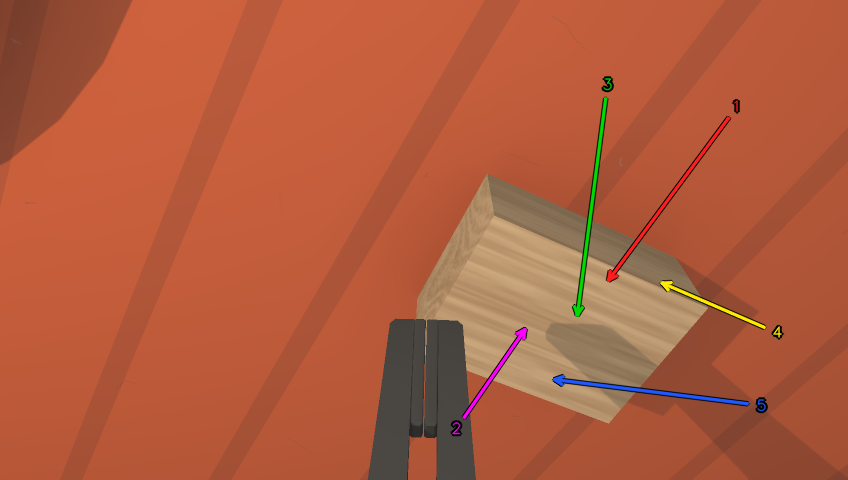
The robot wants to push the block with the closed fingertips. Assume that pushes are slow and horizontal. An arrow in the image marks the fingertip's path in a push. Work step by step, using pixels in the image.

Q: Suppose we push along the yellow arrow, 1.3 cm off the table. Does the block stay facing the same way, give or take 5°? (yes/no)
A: Center of mass: (549, 302)
Path: (764, 327) to (662, 283)
Looking along the push, its line passes 2.1 cm right of the center of mass.
Pushing on the right turns it counterclockwise.
Answer: no
